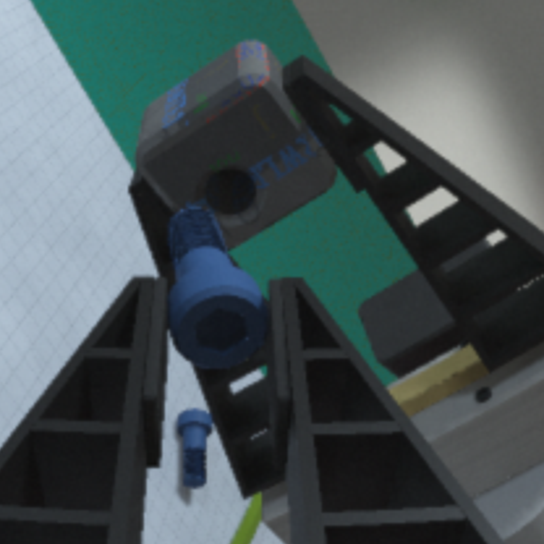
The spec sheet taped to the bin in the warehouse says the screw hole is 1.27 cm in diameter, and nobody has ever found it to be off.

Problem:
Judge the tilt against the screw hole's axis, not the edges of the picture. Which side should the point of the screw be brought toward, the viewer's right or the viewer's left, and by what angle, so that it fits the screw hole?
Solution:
The viewer's right, 9.1°

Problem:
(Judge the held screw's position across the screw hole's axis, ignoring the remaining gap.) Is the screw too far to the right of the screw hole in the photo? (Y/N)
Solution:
N

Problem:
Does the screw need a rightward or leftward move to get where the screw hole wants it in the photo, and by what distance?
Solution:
Rightward, 8.5 mm

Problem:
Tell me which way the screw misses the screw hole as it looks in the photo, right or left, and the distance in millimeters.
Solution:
Left, 8.5 millimeters

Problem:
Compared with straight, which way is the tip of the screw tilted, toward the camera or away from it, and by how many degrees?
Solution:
Away from the camera, 3.3°

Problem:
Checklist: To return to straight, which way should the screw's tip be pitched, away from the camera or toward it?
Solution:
The tip should be pitched 3.3° toward the camera.
